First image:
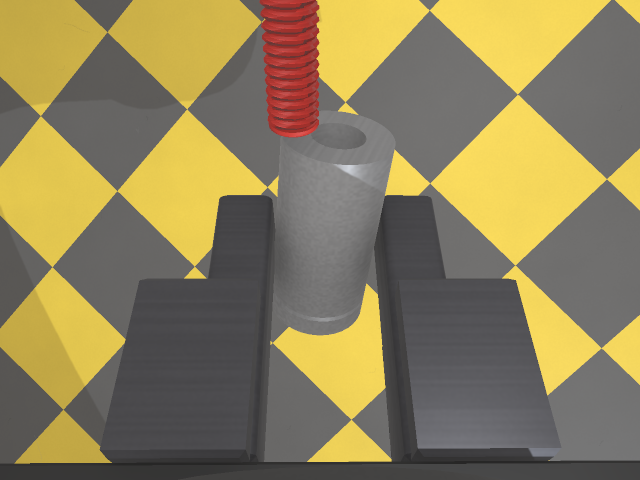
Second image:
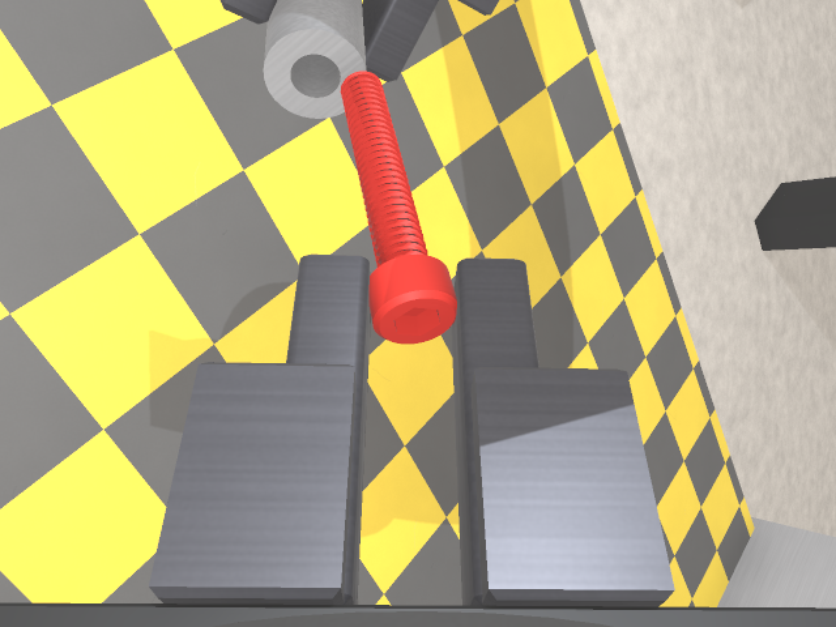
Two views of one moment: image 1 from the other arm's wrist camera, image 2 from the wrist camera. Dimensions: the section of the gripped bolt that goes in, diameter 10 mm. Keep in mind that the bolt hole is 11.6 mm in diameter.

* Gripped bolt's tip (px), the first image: [293, 125]
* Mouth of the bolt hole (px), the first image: [338, 135]
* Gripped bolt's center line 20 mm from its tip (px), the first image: [290, 19]
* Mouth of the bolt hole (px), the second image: [315, 76]
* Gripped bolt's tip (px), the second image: [361, 88]
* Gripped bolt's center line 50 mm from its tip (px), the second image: [399, 248]
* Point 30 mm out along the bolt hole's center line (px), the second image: [315, 163]
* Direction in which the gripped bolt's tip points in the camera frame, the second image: [-0.19, -0.80, 0.57]
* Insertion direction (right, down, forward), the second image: [-0.08, -0.80, 0.59]
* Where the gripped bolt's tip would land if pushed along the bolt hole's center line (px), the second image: [360, 79]
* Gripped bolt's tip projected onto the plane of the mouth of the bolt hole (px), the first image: [292, 142]

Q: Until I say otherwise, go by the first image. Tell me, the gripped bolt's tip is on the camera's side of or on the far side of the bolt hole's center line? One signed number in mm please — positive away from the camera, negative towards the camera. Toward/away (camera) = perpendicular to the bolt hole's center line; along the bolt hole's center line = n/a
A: -5

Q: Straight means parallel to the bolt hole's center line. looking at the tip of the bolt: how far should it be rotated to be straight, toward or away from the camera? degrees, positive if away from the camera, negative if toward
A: -3.4°

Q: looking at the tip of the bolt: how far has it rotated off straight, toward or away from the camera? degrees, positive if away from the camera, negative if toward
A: +3.4°

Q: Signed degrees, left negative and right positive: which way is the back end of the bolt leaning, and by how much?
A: -5.3°

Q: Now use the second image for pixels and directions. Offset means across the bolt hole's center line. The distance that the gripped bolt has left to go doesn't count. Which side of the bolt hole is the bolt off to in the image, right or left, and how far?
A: Right, 11 mm

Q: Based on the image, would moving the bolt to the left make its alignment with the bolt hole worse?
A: No

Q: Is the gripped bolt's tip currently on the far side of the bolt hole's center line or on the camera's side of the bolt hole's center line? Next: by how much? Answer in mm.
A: Far side, 1 mm
